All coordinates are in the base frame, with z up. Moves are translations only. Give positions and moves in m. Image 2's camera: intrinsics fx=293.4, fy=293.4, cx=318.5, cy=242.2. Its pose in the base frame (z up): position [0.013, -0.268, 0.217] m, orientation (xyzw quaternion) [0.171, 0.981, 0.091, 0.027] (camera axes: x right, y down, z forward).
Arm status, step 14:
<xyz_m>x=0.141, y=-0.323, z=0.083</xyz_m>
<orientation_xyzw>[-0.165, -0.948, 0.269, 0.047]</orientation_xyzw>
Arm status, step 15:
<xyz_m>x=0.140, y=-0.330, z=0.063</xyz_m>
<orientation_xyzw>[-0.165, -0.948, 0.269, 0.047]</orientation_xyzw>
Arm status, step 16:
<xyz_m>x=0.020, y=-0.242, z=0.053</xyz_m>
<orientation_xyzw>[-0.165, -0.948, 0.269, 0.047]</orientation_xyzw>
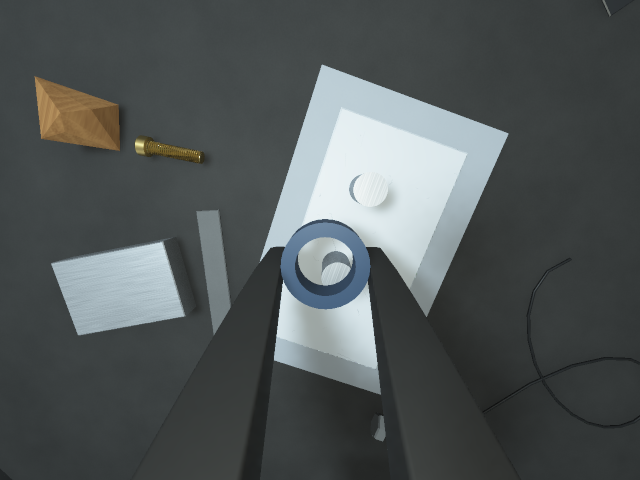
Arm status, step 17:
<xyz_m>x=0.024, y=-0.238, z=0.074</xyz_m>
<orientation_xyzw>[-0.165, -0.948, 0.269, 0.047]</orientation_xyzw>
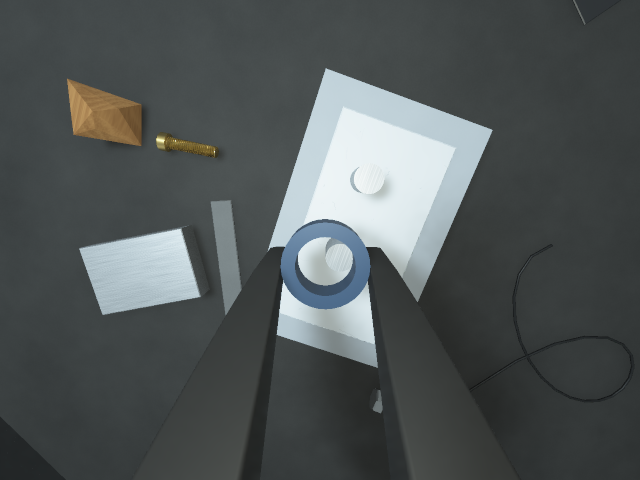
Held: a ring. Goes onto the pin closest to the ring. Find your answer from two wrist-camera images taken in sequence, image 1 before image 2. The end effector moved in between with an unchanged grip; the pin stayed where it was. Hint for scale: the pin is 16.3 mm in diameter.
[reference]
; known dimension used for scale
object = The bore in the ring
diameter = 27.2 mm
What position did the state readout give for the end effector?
x=0.024, y=-0.238, z=0.074
